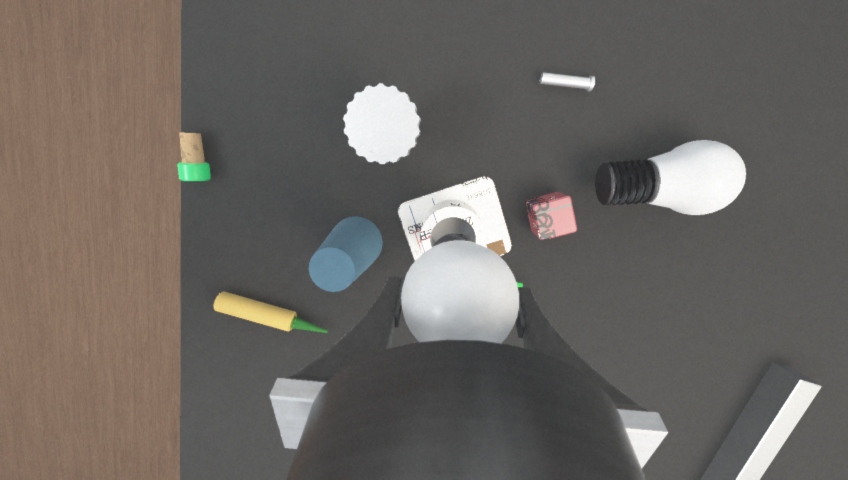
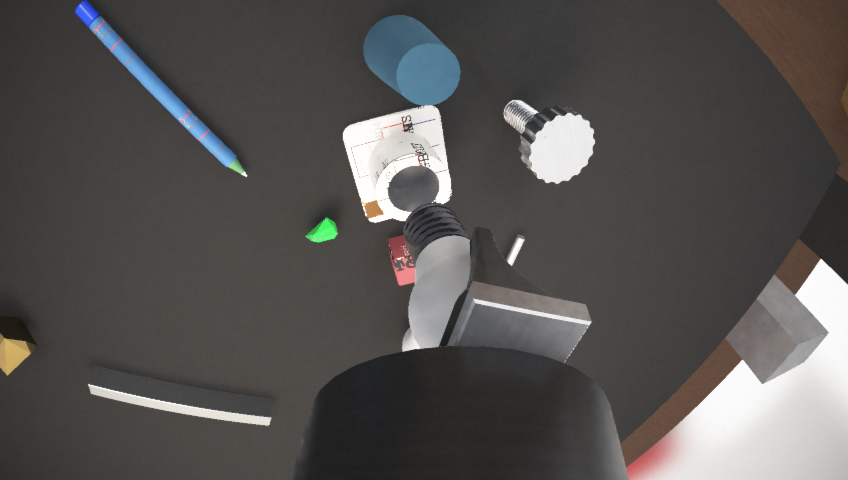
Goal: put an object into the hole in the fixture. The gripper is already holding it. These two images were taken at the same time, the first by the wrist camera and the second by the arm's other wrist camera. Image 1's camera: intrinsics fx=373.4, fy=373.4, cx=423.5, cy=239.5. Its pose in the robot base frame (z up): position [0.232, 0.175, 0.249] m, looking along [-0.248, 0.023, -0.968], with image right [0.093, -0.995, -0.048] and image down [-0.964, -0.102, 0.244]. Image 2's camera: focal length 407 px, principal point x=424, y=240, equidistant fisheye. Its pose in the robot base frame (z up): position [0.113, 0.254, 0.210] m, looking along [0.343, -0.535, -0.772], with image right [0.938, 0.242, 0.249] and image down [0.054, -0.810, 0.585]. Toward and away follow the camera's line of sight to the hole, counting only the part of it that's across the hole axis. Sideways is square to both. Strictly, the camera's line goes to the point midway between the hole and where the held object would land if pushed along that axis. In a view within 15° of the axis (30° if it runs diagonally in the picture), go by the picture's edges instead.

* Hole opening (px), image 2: x=414, y=189
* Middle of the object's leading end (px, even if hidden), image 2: x=430, y=225
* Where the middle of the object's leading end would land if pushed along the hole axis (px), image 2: x=412, y=189
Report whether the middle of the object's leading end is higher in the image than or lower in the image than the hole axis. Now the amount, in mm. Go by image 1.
Lower, 1 mm
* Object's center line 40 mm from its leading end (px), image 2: x=458, y=285
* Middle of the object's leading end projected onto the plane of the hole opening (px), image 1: x=452, y=240
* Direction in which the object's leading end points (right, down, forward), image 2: [-0.25, -0.58, 0.77]
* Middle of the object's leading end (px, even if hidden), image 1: x=454, y=256
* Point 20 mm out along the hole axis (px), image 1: x=454, y=248
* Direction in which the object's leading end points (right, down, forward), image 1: [0.05, -0.24, 0.97]
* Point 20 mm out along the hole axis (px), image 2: x=423, y=209
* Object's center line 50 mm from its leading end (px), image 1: x=458, y=294
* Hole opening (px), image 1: x=453, y=239
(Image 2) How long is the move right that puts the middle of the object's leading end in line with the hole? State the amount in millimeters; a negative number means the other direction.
0
